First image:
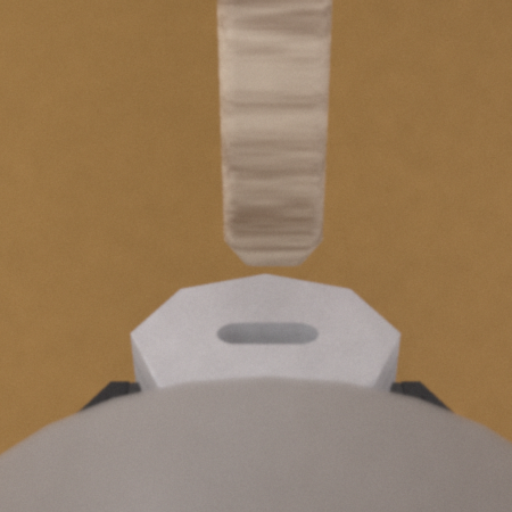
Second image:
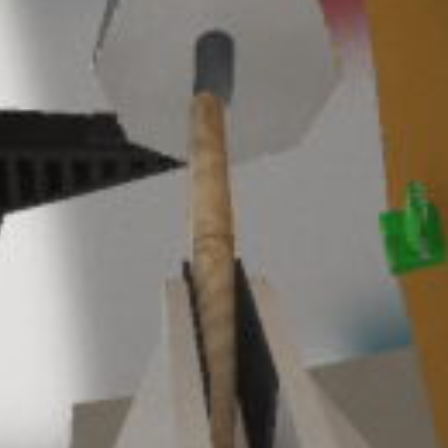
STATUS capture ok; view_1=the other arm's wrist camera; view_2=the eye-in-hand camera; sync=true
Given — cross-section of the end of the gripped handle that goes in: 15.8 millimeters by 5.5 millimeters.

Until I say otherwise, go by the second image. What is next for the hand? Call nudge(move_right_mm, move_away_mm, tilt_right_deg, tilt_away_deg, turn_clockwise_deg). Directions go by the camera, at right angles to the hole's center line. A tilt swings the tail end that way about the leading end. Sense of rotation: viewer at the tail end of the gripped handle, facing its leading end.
nudge(1.8, -0.8, -2, 0, 0)
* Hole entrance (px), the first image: (267, 333)
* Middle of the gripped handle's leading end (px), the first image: (273, 262)
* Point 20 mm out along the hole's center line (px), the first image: (268, 225)
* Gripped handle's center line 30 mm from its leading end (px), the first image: (274, 67)
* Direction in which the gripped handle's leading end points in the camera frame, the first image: [0.00, 0.87, 0.50]
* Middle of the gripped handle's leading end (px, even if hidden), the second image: (204, 119)
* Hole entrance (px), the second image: (214, 72)
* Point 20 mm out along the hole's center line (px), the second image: (215, 133)
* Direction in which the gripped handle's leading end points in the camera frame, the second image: [0.08, -0.50, 0.86]
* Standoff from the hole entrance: 14.5 mm
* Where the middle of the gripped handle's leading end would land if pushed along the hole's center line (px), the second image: (204, 76)
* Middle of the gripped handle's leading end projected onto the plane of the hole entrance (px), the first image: (272, 338)
